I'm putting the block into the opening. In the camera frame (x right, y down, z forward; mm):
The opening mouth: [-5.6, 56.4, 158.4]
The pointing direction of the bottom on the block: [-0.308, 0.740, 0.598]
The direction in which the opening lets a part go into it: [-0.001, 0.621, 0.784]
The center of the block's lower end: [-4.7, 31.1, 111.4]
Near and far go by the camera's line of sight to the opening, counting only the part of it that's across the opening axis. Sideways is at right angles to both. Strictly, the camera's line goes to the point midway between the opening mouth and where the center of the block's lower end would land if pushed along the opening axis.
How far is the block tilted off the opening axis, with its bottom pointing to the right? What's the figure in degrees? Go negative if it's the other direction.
-19.0
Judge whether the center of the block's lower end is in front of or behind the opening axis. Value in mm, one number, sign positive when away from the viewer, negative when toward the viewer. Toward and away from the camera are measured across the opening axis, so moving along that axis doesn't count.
-9.4
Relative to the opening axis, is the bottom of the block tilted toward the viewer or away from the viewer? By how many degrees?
Toward, 10.8°
